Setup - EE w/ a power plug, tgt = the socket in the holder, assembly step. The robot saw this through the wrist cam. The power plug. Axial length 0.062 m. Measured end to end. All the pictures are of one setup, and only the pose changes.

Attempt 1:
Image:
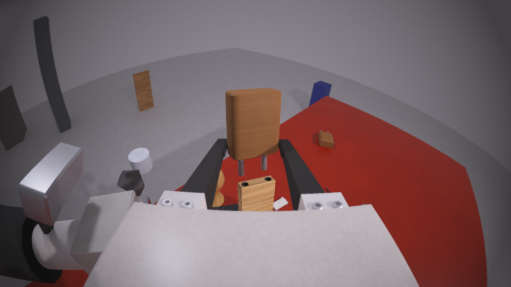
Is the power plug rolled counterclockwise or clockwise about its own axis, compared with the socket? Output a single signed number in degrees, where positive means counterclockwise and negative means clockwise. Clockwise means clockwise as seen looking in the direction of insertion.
1.3

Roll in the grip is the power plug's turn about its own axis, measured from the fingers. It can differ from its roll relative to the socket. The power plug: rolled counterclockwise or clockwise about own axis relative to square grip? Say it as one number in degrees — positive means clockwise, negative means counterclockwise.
-24.7

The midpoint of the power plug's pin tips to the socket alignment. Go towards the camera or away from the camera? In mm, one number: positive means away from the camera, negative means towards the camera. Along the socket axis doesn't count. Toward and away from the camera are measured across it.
-6.2

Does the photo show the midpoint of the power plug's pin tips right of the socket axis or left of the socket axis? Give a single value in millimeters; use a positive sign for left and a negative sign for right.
3.2

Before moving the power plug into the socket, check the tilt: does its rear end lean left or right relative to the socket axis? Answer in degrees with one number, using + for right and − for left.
-0.5

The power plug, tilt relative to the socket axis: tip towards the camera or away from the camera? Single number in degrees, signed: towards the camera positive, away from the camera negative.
-1.6

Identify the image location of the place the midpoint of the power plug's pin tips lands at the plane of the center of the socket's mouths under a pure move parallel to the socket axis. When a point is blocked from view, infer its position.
x=252, y=177

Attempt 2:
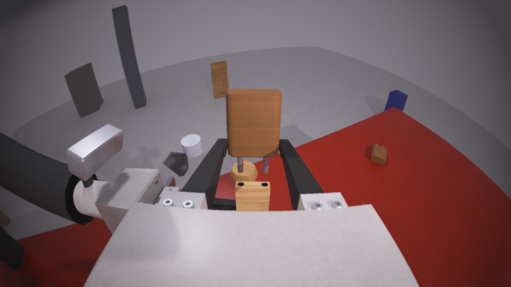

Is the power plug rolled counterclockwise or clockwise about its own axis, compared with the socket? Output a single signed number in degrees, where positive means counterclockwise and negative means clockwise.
0.0

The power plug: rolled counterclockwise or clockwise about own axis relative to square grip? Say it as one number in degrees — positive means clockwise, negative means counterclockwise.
0.0

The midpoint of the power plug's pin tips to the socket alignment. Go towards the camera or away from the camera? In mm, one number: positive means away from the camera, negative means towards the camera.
0.0

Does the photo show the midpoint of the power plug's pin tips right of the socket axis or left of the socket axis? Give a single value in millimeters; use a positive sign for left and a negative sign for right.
0.0

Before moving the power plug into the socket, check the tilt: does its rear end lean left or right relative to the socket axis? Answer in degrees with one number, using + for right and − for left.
0.0

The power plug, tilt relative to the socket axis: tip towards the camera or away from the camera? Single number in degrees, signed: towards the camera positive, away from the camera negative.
0.0

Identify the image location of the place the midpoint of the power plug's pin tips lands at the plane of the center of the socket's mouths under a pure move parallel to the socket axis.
x=252, y=184

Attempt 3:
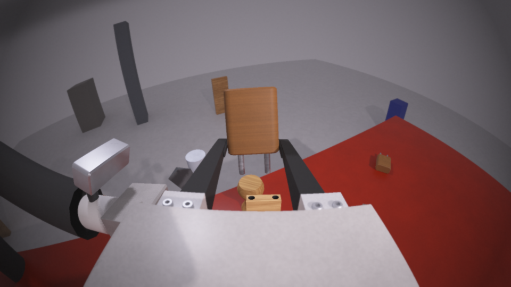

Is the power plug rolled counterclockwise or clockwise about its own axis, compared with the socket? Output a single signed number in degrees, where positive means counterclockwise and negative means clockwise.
0.0

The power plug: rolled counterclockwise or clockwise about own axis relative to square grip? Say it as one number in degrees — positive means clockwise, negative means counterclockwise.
0.4

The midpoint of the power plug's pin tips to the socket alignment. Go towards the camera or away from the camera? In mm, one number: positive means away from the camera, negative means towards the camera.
-0.5

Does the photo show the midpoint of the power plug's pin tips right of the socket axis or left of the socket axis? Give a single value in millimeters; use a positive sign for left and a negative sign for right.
6.6

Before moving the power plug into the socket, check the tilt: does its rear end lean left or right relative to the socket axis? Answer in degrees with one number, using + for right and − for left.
-2.5

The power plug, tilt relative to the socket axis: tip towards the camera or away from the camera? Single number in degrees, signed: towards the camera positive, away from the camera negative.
6.9

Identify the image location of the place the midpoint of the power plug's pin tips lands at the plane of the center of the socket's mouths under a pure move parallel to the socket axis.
x=255, y=197

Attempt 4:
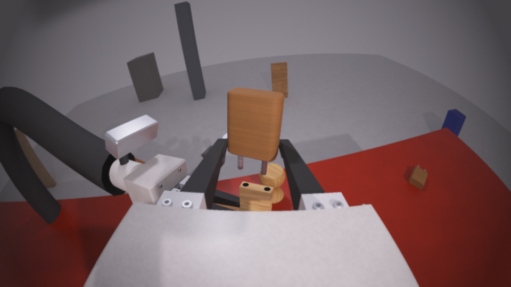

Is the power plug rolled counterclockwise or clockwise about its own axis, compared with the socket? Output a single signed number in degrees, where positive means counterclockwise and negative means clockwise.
0.0

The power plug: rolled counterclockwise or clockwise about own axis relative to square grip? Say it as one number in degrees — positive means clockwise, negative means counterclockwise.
18.3

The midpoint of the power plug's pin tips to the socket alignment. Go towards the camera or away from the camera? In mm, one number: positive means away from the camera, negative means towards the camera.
3.8

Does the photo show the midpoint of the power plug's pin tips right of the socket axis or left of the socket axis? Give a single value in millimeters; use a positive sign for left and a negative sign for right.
3.9

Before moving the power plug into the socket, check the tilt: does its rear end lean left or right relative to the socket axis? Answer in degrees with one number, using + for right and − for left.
2.2

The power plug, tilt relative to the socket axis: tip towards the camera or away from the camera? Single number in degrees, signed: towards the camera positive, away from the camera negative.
-3.9

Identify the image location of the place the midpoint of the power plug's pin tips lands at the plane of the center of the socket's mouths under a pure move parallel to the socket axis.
x=251, y=189

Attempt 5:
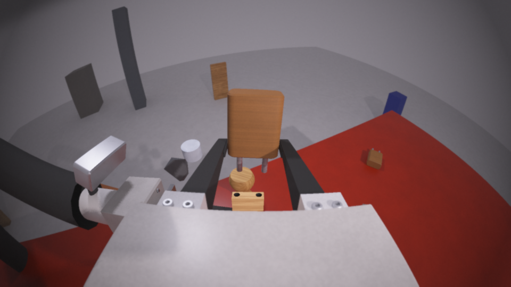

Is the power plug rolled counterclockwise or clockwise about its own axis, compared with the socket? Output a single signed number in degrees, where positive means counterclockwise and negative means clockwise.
0.0

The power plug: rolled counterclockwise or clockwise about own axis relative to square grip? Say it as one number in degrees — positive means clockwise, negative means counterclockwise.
0.1

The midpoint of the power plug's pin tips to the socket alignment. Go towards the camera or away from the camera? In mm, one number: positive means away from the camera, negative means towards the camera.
3.7

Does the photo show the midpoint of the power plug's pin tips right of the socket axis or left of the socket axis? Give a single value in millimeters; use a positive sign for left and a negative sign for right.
-3.2

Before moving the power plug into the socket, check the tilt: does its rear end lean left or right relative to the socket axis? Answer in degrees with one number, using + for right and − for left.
2.0

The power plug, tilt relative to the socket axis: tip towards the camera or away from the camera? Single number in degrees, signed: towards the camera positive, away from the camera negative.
-3.4

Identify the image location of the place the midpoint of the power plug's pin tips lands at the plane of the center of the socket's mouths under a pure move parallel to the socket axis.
x=251, y=197

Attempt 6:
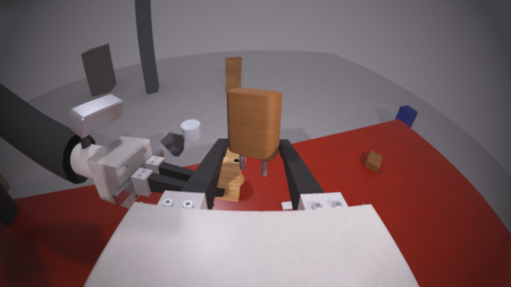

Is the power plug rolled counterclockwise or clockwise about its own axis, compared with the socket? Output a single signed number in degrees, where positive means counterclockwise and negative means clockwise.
-23.4

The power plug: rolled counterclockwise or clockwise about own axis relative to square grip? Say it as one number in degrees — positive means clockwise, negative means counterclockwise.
28.4

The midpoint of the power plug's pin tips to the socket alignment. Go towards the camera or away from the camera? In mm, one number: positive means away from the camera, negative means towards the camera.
19.5

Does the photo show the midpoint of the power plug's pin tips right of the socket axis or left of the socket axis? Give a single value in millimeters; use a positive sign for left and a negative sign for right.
-22.5

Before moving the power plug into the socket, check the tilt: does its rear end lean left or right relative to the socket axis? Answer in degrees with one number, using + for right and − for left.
-5.4

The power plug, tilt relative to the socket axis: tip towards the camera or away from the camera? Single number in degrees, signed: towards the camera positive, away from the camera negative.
0.6

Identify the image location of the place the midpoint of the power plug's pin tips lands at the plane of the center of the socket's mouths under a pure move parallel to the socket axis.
x=252, y=173

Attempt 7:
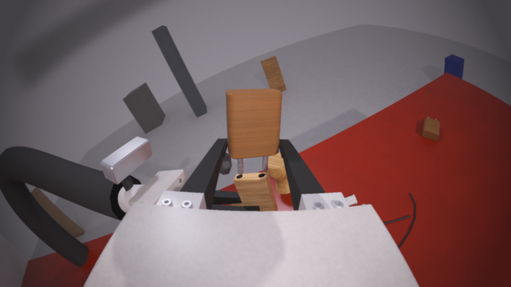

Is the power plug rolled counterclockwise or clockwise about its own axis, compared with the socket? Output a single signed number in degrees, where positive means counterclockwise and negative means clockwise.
29.3

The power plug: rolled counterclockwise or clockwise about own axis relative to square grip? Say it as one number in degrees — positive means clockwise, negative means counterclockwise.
-13.6

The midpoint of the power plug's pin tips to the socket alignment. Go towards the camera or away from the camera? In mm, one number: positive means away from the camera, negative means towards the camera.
2.9

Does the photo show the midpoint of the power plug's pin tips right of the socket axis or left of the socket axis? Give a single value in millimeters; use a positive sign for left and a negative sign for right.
-2.8

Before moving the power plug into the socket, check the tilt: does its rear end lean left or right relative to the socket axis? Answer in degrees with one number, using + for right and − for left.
15.1

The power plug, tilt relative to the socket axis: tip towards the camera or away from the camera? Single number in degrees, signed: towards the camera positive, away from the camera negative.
-3.2

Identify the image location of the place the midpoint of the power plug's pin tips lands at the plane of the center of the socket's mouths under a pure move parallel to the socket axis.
x=254, y=176

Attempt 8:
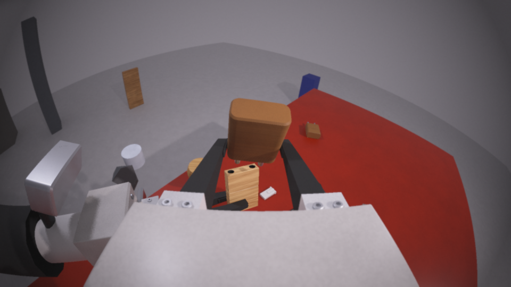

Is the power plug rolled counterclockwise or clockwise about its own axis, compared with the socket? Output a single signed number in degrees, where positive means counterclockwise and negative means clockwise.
-26.6

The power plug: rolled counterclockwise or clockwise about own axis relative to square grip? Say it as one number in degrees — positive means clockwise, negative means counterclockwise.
2.0

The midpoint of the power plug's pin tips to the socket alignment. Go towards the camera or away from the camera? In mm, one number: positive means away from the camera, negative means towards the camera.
-2.5

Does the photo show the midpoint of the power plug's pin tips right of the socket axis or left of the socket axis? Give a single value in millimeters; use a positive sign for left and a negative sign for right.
-5.8

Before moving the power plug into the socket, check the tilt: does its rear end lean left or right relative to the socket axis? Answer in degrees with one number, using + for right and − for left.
5.9

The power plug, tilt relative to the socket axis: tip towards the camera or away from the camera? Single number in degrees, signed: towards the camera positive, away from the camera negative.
-30.2

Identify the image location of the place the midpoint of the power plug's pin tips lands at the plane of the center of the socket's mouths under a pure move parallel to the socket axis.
x=248, y=167
